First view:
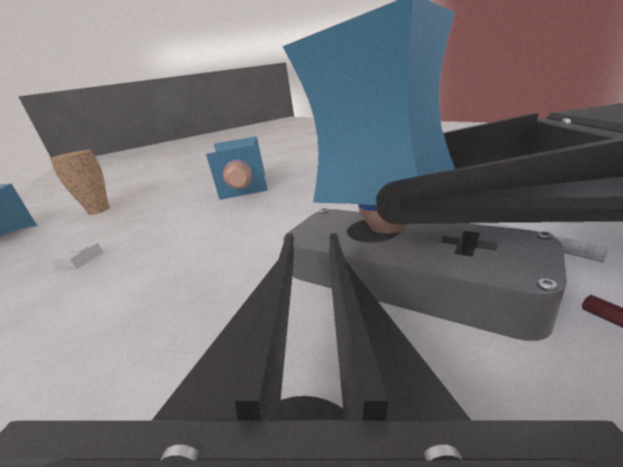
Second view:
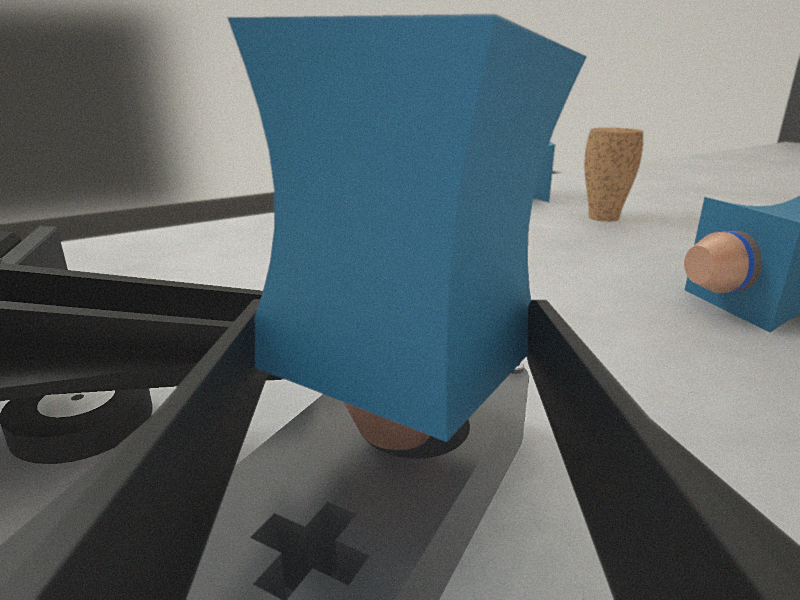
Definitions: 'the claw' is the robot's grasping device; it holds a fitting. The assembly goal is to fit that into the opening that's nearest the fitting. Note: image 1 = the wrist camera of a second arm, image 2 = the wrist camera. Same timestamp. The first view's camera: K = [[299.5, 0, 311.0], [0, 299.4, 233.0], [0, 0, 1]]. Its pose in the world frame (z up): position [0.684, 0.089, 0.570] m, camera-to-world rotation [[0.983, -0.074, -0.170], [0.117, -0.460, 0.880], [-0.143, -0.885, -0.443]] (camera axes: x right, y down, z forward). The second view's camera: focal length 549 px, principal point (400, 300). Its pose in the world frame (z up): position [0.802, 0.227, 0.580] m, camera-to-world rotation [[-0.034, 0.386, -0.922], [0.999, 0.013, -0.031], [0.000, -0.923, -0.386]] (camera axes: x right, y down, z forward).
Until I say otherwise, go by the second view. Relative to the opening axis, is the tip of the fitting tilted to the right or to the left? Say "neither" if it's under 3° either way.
Left

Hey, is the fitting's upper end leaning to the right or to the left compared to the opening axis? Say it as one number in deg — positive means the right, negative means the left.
+4

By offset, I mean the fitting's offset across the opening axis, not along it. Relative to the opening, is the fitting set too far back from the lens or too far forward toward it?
Too far forward toward the lens, 7 mm.

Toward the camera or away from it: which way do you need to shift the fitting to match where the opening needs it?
Away

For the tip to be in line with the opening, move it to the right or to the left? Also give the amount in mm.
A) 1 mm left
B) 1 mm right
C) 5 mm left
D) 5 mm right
D

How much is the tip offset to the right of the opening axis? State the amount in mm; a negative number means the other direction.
-5

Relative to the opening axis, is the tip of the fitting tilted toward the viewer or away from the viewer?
Toward
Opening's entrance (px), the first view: (373, 229)
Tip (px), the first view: (389, 226)
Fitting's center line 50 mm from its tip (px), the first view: (378, 116)
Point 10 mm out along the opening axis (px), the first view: (372, 211)
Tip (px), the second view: (394, 428)
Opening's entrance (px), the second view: (415, 423)
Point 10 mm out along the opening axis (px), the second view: (415, 387)
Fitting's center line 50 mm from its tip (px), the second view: (411, 213)
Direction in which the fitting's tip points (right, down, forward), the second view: [-0.07, 0.94, 0.34]
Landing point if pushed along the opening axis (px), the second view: (394, 441)
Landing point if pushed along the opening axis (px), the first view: (389, 232)

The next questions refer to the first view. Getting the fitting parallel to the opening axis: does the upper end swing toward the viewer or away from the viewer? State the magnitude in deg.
Toward, 4°

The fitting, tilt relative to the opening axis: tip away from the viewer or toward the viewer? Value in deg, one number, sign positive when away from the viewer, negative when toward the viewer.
-4

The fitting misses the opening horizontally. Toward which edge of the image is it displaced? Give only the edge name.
right

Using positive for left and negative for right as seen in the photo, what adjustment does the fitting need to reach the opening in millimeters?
+8 mm
